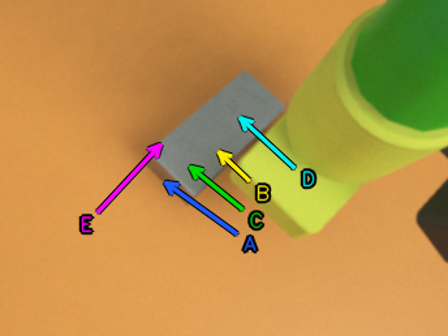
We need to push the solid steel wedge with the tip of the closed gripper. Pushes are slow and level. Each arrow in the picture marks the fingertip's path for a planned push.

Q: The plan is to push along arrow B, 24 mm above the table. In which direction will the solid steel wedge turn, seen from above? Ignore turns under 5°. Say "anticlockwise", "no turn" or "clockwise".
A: no turn
